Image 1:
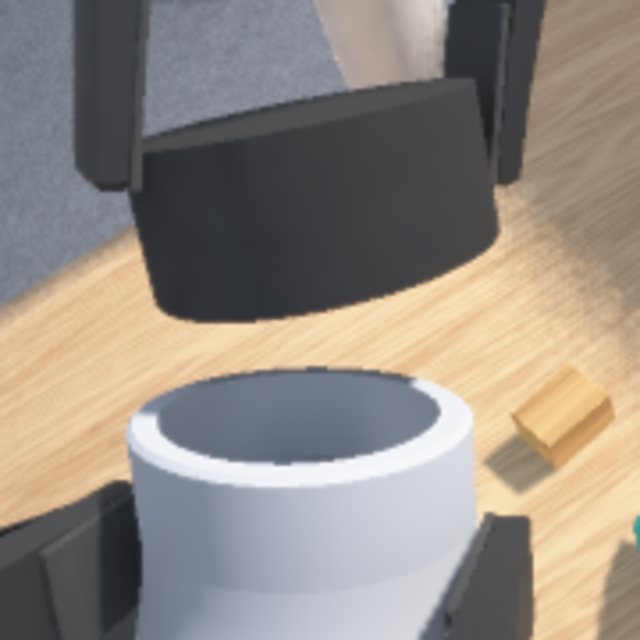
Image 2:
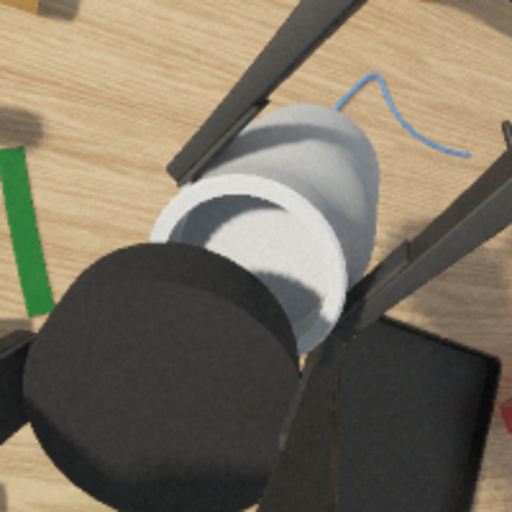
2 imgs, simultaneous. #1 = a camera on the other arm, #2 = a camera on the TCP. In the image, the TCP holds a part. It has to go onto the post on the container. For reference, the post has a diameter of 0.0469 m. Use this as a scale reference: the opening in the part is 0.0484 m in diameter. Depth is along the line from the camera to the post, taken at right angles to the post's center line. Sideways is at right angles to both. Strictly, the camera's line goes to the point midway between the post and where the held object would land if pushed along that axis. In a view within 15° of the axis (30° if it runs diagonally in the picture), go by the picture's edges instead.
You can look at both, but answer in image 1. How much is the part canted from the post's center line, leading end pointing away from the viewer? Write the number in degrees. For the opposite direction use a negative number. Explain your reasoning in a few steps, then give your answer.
If it were straight, the part would be seen about 81° from end-on
It's seen about 77° from end-on
Its rear end leans 81 - 77 = 4° toward the viewer, so its leading end points away from the viewer
Answer: 4

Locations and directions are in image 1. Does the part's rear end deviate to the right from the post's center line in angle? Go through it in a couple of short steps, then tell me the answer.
Leading end at [326, 261]
20 mm back along its center line: [299, 128]
If it were straight, that would be at [323, 125]
The difference has a component of 24.7 px to the left
At about 6.77 px/mm, that's 24.7 / 6.77 = 3.6 mm
Its rear end leans asin(3.6 / 20) = 10° that way, so its leading end points to the right
Answer: No

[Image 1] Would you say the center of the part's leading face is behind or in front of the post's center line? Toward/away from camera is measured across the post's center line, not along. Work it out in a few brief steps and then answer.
Image 1: leading end at [326, 261], post at [297, 412]
Image 2: leading end at [174, 360], post at [242, 276]
Let g be the gap along the axis, d the offset away from image 1's camera, and s the offset to the right in image 1
s ≈ 5.3 mm
In image 1 it looks 22.0 mm out along the axis: 0.95 g + 0.31 d - 0.01 s = 22.0
In image 2 it looks 23.4 mm out along the axis: 0.39 g + 0.91 d + 0.12 s = 23.4
Solving: g = 17.5 mm, d = 17.5 mm
Answer: Behind
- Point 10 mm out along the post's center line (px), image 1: [292, 339]
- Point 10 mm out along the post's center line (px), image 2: [233, 292]
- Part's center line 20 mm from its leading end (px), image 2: [164, 408]
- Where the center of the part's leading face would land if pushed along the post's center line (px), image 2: [195, 328]
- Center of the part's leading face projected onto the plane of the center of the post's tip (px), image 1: [332, 374]

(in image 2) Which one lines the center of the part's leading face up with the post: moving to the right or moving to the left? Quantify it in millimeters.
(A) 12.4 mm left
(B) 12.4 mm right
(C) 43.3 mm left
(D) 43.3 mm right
B

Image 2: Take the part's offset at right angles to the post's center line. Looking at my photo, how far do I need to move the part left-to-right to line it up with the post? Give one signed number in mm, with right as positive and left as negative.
+12.4 mm
